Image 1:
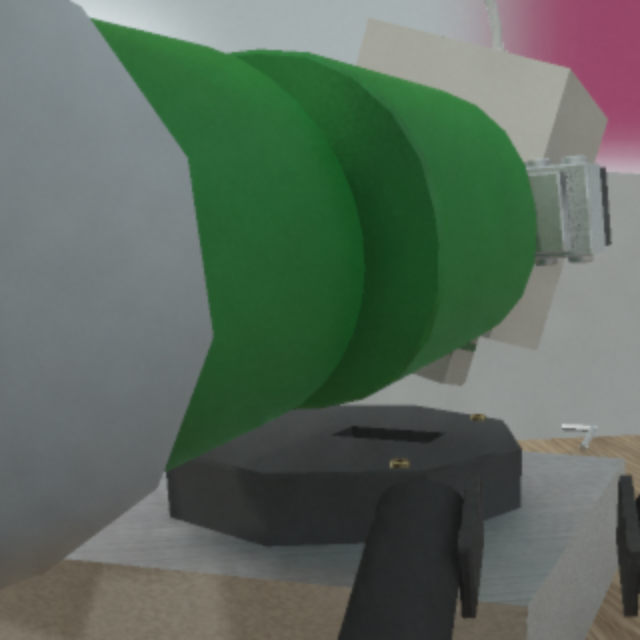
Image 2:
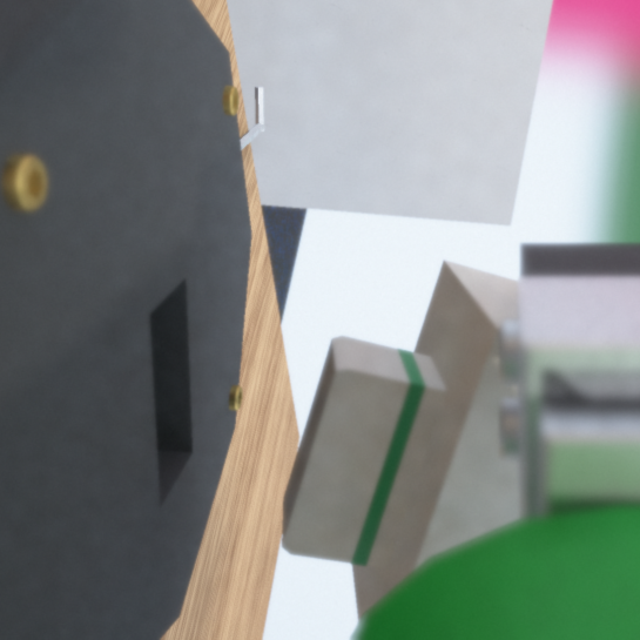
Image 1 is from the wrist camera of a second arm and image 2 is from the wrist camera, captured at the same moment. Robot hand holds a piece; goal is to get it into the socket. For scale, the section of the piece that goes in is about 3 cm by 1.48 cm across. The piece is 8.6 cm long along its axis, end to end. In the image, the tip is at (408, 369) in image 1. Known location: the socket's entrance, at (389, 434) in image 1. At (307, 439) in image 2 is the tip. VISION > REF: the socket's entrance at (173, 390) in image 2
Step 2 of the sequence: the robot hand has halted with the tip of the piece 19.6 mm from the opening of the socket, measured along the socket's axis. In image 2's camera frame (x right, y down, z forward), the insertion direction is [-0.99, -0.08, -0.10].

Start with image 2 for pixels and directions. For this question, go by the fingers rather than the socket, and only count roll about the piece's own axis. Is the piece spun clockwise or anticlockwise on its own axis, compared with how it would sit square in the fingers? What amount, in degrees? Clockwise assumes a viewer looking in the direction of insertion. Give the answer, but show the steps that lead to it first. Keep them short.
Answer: Across its tip, its midline runs from (282, 521) to (333, 353)
Square in the fingers, that would run from (282, 517) to (334, 355)
So it's rolled about 4° clockwise
Final answer: Clockwise, 4°

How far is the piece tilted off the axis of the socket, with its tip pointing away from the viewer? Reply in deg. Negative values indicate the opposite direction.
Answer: -15

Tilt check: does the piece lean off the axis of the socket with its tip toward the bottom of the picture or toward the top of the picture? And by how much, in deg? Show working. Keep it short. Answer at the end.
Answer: Tip at (307, 439)
30 mm back along its center line: (489, 474)
If it were straight, that would be at (503, 450)
The difference has a component of 26.8 px toward the bottom of the picture
At about 6.39 px/mm, that's 26.8 / 6.39 = 4.2 mm
Its back end leans asin(4.2 / 30) = 8° that way, so its tip points toward the top of the picture
Final answer: Up, 8°

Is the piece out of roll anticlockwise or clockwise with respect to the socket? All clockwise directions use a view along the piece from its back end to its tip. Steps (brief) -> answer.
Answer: Across its tip, its midline runs from (282, 521) to (333, 353)
Matched to the socket, that would run from (282, 515) to (334, 357)
So it's rolled about 6° clockwise
Final answer: Clockwise

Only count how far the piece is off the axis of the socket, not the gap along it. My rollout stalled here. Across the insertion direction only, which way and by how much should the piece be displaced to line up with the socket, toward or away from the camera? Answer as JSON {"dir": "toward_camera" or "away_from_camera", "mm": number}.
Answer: {"dir": "toward_camera", "mm": 2.6}

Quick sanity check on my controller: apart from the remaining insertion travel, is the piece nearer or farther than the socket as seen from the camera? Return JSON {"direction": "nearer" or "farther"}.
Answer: {"direction": "farther"}

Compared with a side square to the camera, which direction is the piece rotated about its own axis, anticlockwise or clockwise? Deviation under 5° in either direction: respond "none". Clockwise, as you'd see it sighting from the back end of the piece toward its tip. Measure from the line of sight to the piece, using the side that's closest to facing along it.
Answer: Anticlockwise

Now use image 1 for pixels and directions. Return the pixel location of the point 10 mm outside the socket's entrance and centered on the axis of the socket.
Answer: (388, 400)

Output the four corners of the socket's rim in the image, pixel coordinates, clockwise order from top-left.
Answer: (329, 435), (352, 426), (446, 432), (429, 443)

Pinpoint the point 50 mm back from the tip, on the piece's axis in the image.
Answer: (457, 199)

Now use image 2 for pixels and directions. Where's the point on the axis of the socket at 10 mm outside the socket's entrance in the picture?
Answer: (243, 394)

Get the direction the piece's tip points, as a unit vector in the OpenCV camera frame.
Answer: [-0.91, -0.25, -0.32]

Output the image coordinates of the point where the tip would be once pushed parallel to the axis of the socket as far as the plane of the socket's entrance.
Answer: (173, 431)

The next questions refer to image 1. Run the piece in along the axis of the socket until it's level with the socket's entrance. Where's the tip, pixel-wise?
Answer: (409, 436)

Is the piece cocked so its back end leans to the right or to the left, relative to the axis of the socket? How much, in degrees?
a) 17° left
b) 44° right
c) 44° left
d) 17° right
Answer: d

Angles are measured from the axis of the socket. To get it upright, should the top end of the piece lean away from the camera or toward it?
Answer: toward
